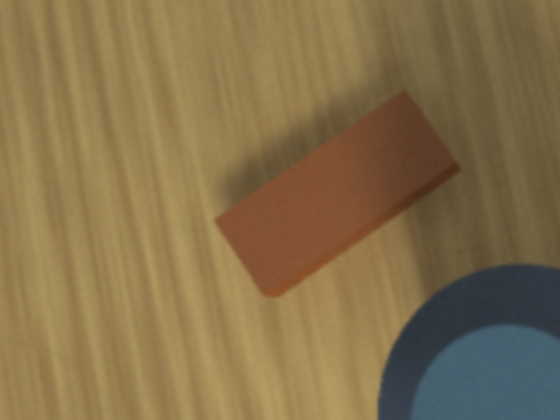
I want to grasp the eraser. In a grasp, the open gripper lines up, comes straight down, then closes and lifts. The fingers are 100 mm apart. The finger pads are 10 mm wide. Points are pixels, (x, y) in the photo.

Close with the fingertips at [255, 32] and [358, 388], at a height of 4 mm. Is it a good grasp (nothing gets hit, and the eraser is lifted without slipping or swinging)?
Yes.
